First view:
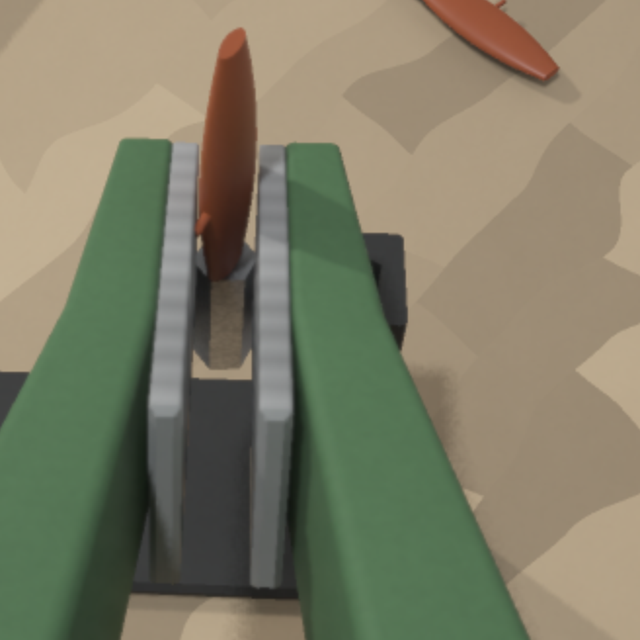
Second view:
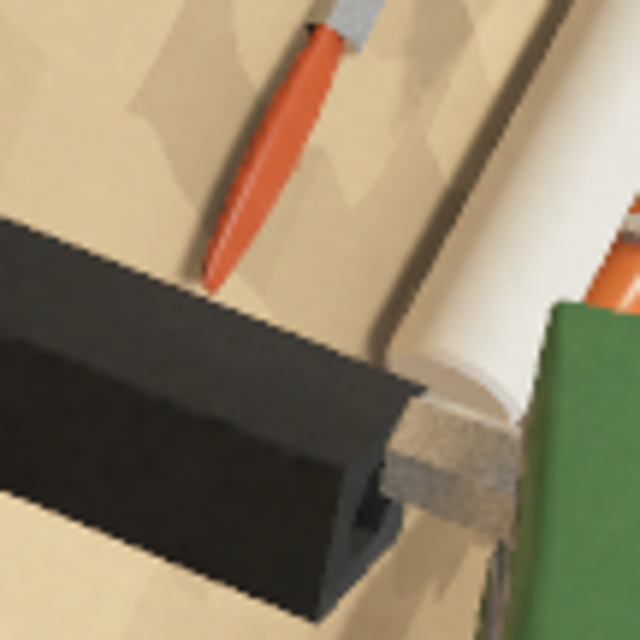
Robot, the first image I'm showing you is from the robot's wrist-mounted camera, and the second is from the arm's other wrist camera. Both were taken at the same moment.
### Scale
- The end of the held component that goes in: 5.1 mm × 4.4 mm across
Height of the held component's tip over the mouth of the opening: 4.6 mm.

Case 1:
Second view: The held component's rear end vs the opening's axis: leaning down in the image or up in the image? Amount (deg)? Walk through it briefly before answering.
Tip at (403, 442)
10 mm back along its center line: (616, 524)
If it were straight, that would be at (613, 528)
The difference has a component of 5.0 px up in the image
At about 23.51 px/mm, that's 5.0 / 23.51 = 0.2 mm
Its rear end leans asin(0.2 / 10) = 1° that way, so its tip points down in the image
Answer: Up, 1°
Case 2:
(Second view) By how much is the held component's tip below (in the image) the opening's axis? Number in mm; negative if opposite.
-3.2
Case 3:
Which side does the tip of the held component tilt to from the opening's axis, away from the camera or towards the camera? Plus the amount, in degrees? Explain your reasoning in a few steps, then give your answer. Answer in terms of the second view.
If it were straight, the held component would be seen about 74° from end-on
It's seen about 76° from end-on
Its rear end leans 76 - 74 = 2° away from the camera, so its tip points towards the camera
Answer: Towards, 2°
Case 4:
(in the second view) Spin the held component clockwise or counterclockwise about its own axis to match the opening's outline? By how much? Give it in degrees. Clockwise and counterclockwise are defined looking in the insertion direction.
Counterclockwise, 24°
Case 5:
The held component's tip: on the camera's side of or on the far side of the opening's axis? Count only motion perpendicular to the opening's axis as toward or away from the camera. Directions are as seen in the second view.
Camera's side
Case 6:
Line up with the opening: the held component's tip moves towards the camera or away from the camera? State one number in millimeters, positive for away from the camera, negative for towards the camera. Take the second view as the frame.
15.8
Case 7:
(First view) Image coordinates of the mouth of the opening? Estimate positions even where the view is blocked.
(353, 277)
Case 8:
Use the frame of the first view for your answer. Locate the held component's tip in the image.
(222, 348)
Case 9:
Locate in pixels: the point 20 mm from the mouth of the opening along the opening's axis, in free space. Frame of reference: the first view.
(376, 128)
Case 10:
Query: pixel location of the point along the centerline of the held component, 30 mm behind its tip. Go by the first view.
(230, 92)
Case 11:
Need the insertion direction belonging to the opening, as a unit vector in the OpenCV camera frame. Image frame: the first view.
[0.02, 0.57, 0.82]
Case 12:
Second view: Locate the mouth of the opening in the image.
(374, 505)
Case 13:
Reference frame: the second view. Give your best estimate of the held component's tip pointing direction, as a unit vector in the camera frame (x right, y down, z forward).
[-0.92, -0.36, 0.17]
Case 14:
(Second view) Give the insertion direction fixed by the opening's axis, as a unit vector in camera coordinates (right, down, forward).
[-0.90, -0.38, 0.20]
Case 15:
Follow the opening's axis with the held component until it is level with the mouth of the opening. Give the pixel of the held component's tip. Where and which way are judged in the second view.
(308, 404)
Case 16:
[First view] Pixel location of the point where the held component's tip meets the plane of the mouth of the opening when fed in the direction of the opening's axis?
(221, 378)
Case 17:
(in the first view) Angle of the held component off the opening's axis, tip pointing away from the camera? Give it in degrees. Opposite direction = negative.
-2
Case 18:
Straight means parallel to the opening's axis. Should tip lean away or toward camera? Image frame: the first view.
away
